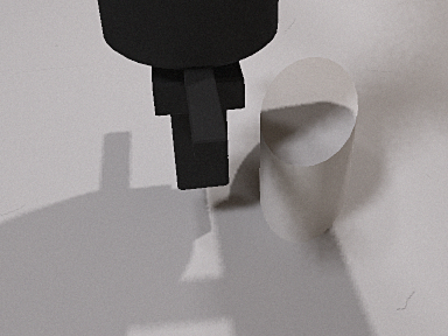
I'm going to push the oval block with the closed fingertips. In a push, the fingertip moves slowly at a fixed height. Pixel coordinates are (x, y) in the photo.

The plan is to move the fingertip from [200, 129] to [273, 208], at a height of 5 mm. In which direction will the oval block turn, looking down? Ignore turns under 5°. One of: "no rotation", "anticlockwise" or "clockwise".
anticlockwise
